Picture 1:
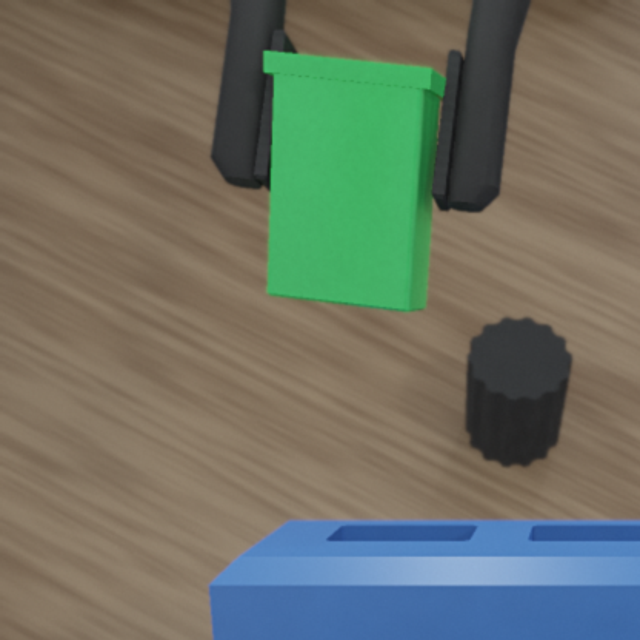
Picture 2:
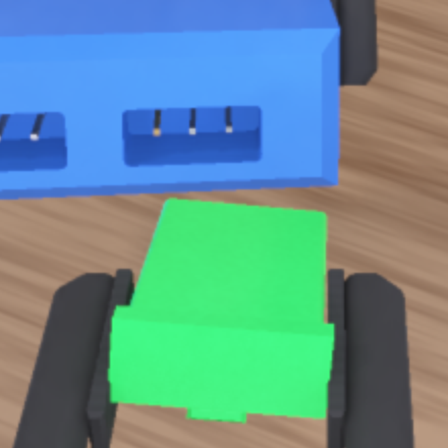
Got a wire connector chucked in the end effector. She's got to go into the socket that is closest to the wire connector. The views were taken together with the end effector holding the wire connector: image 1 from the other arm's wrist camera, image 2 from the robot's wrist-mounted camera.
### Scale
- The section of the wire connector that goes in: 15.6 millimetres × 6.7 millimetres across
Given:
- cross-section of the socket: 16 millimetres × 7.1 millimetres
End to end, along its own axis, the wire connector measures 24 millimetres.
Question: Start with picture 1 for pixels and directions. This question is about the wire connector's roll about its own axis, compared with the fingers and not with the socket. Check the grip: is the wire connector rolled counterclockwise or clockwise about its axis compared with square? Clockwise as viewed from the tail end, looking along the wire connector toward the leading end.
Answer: clockwise
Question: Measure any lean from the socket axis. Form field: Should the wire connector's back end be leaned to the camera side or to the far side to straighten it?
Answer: The back end should be leaned 3° to the far side.
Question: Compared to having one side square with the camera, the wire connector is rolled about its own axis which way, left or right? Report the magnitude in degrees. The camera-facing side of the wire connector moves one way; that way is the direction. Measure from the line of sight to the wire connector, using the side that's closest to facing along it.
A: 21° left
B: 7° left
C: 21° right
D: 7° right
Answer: A
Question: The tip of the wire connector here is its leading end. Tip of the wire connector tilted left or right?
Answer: Left
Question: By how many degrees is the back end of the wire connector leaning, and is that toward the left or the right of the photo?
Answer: 6°, toward the right.
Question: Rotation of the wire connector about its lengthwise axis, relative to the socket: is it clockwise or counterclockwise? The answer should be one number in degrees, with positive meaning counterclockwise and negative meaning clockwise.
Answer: -5
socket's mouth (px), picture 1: (403, 532)
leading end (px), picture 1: (348, 302)
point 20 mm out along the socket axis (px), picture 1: (396, 355)
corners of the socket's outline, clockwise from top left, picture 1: (323, 541), (342, 525), (478, 525), (469, 541)
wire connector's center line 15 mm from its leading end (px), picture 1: (355, 158)
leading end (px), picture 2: (243, 235)
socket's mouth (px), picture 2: (192, 136)
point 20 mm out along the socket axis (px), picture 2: (192, 212)
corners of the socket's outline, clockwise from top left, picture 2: (121, 109), (261, 105), (262, 161), (123, 167)
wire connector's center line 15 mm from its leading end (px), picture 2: (230, 312)
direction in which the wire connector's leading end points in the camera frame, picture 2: [-0.02, -0.25, 0.97]
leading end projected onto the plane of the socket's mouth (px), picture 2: (236, 134)
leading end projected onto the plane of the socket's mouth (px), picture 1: (359, 532)
